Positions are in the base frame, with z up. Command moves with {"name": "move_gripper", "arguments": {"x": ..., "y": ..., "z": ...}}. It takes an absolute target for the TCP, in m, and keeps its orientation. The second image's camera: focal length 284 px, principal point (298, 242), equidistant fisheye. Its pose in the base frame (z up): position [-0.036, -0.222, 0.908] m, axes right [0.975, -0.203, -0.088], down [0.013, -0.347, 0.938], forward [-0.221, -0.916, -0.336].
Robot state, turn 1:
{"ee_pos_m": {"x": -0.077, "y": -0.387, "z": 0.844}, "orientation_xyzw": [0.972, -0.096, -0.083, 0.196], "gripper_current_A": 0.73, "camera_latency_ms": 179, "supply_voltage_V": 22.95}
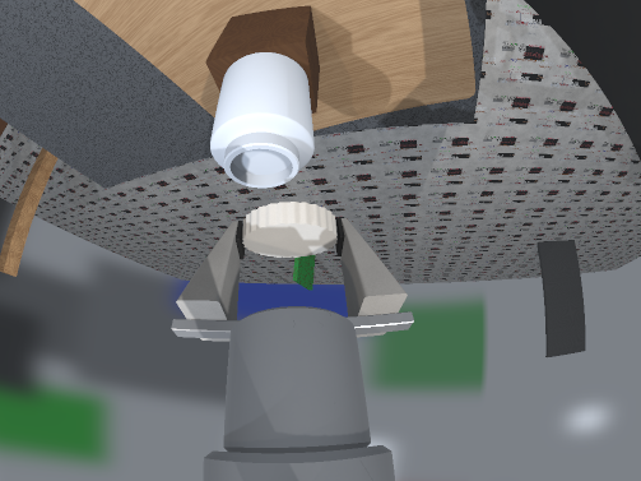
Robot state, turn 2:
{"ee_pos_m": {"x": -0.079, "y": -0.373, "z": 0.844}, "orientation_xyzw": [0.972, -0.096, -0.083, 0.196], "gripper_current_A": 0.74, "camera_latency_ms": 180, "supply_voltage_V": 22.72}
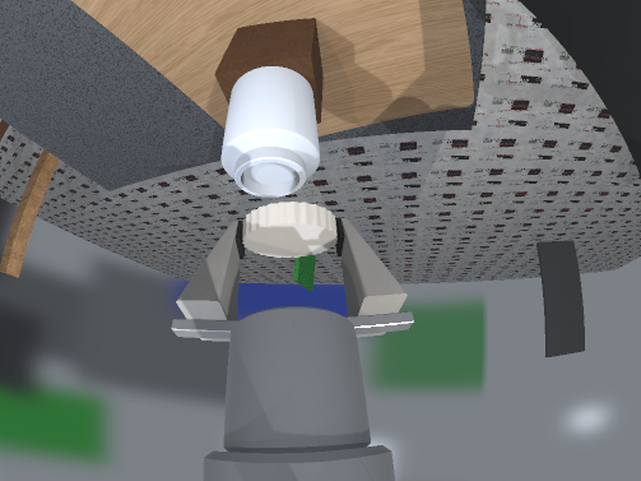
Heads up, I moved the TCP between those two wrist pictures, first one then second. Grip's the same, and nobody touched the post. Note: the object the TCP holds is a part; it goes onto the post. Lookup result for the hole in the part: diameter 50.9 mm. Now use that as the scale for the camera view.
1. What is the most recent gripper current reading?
0.74 A

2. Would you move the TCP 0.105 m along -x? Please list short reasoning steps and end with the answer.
Now at {"x": -0.079, "y": -0.373, "z": 0.844}
Move by {"x": -0.105, "y": 0.000, "z": 0.000}
x: -0.079 - 0.105 = -0.184
y: -0.373 + 0.000 = -0.373
z: 0.844 + 0.000 = 0.844
=> {"name": "move_gripper", "arguments": {"x": -0.184, "y": -0.373, "z": 0.844}}

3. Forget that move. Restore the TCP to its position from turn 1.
{"name": "move_gripper", "arguments": {"x": -0.077, "y": -0.387, "z": 0.844}}
